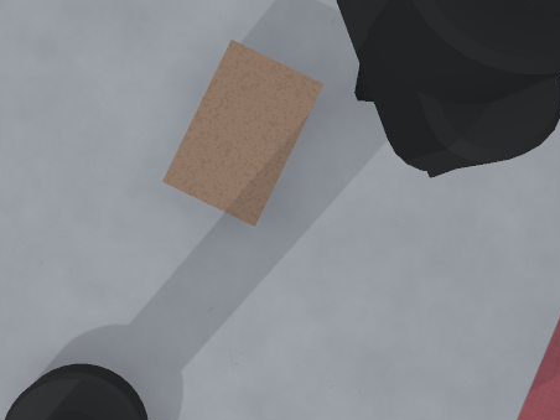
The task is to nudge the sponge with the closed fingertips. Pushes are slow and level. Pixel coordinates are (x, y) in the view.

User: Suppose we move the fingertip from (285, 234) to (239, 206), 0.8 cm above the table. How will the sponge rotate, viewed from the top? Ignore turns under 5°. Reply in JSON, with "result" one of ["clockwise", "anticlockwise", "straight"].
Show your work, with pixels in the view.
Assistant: In the view, it goes mostly left.
The center of mass is at (243, 135).
The push's line passes below the center of mass.
Pushing left, below the center of mass, turns it clockwise.
Answer: {"result": "clockwise"}
